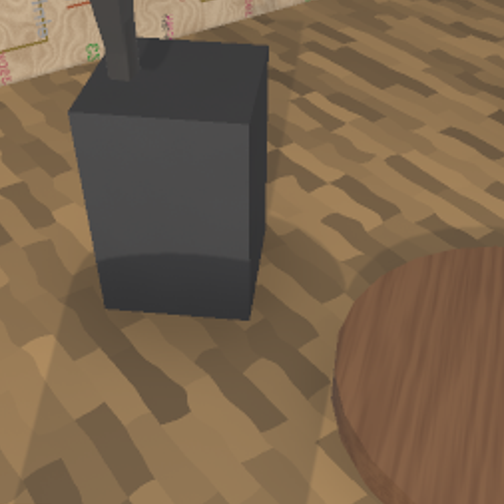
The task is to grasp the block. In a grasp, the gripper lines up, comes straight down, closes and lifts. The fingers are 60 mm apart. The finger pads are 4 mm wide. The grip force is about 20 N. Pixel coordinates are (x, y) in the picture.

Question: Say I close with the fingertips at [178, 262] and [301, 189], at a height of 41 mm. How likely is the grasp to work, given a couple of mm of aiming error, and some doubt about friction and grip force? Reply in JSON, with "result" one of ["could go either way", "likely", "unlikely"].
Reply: {"result": "unlikely"}
